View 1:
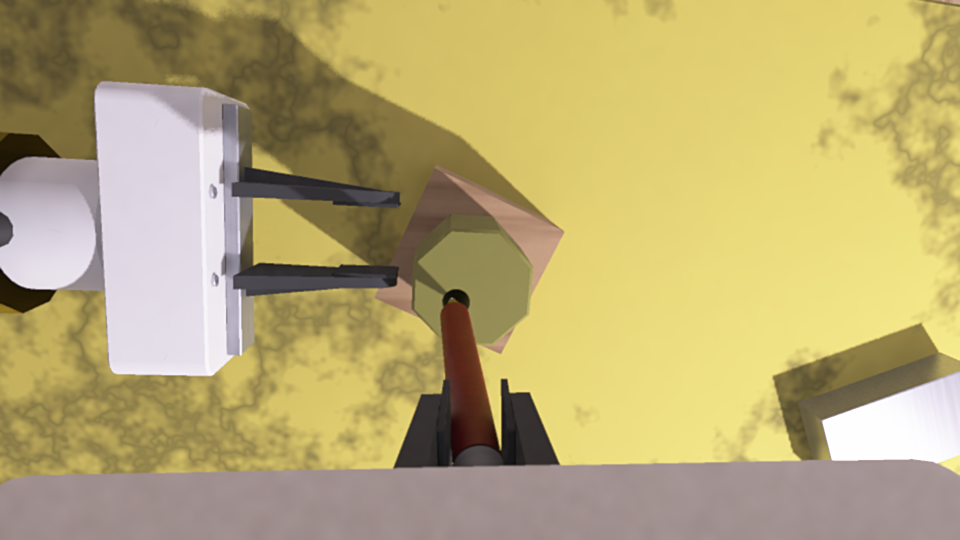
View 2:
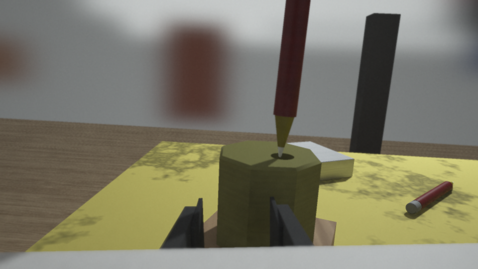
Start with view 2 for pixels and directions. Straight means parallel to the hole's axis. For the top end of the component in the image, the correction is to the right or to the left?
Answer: left
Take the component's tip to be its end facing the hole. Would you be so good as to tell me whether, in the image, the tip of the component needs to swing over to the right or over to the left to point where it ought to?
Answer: It needs to swing 2° over to the right.
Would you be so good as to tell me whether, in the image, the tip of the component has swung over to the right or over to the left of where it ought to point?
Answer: It has swung 2° over to the left.
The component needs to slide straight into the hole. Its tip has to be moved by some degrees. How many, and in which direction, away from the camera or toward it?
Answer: 3 degrees, away from the camera.
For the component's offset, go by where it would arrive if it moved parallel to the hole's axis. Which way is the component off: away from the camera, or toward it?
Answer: toward
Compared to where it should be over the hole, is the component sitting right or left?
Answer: left
